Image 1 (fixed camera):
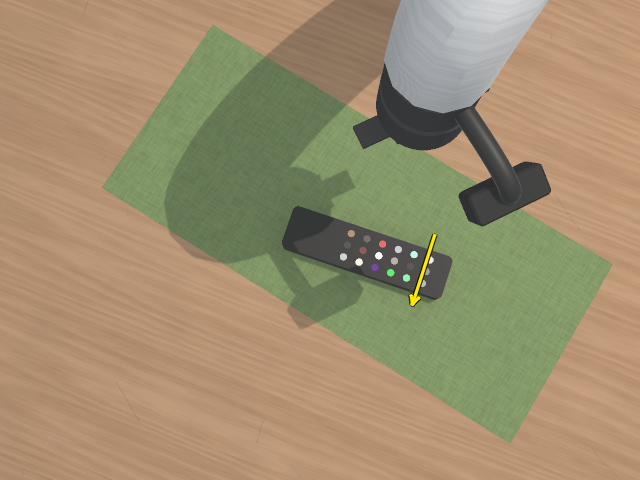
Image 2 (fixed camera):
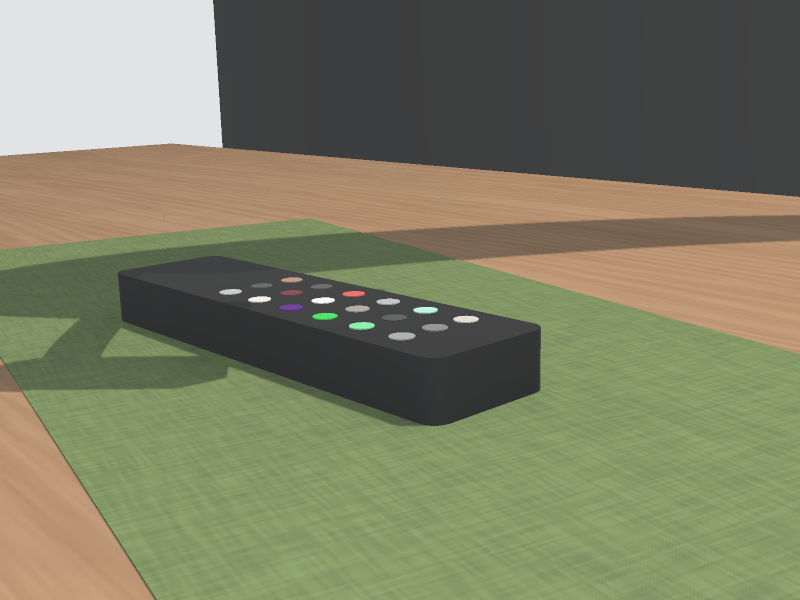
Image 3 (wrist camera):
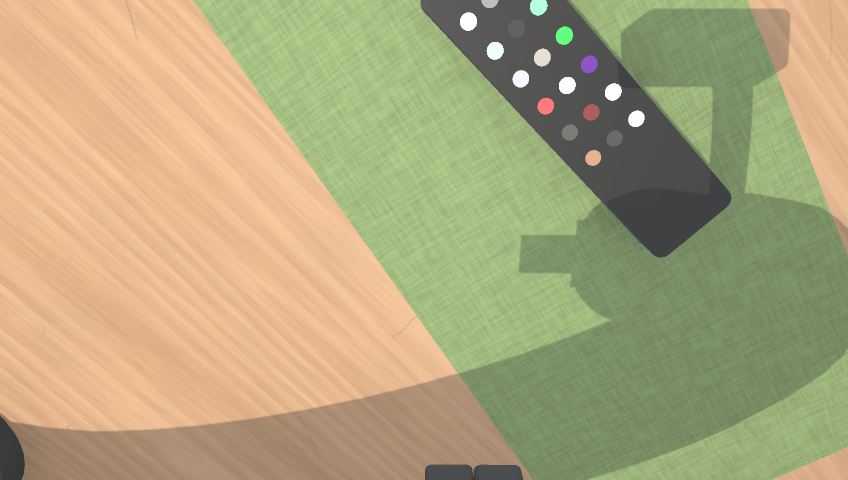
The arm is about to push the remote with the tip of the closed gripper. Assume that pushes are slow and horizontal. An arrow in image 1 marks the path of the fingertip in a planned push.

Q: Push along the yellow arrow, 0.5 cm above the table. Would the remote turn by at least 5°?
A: Yes
